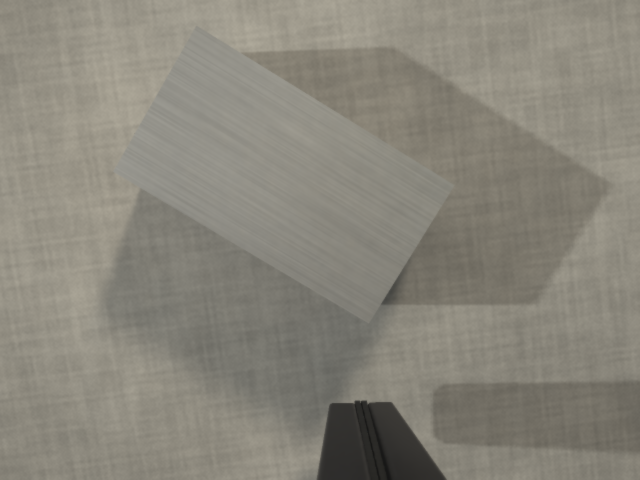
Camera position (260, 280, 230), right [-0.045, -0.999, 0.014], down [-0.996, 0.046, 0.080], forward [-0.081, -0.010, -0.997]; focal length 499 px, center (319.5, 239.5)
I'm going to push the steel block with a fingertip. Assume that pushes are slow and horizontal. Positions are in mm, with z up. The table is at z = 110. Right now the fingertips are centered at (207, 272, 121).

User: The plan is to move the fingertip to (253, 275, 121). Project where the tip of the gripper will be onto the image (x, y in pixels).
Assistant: (337, 234)

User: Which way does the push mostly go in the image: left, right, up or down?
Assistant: up

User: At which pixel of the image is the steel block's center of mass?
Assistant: (287, 180)

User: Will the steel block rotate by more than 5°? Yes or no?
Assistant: Yes
